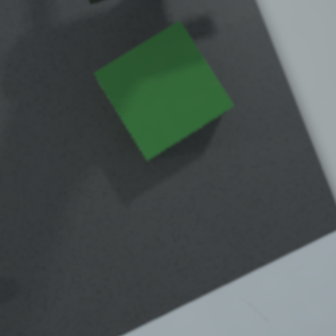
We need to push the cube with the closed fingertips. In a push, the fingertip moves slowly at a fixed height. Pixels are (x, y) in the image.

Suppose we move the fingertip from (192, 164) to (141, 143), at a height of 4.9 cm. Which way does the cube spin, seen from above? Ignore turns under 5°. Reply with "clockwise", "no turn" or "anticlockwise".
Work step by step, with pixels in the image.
In the image, it goes mostly left.
The center of mass is at (162, 94). Projected to the push's height, it's at (163, 90).
The push's line passes below the center of mass.
Pushing left, below the center of mass, turns it clockwise.
Answer: clockwise
